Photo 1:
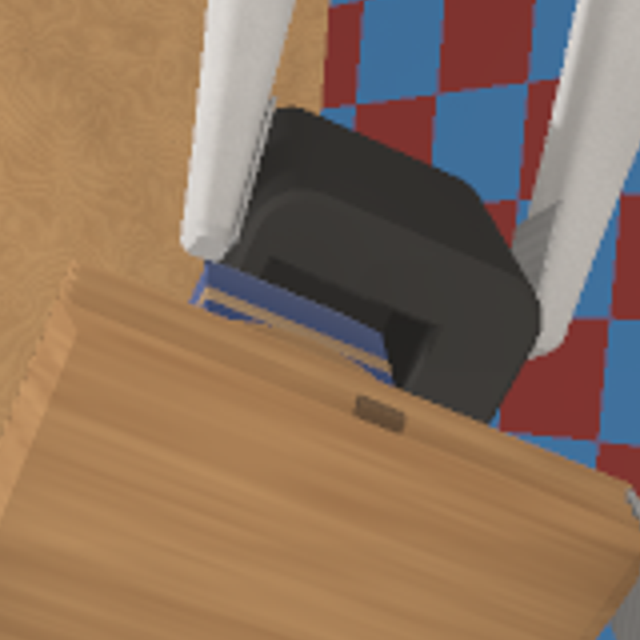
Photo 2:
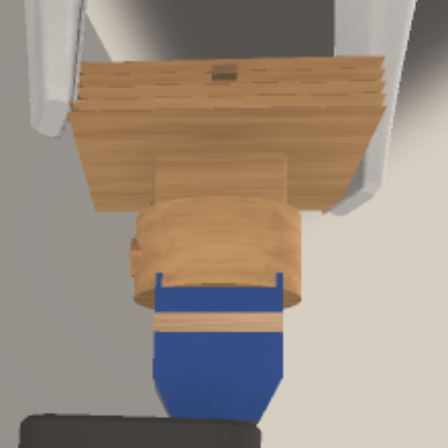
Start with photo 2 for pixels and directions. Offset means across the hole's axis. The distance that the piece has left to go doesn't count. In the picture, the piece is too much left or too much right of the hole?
Too much right

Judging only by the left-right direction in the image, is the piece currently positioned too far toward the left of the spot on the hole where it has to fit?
No
